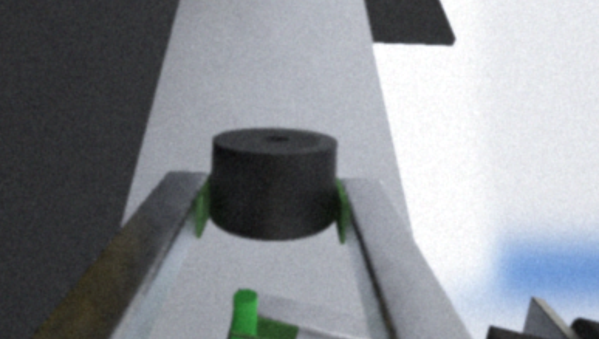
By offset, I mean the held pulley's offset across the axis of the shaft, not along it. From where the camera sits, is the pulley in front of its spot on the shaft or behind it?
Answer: behind
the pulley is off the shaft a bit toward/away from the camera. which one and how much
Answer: away, 3 mm
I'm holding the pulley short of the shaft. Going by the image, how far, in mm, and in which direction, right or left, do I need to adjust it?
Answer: 7 mm, left
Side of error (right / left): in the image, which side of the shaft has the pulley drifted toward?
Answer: Right
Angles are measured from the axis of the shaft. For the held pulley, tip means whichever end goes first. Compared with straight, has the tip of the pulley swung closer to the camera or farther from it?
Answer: closer
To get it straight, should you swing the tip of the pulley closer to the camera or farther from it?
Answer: farther
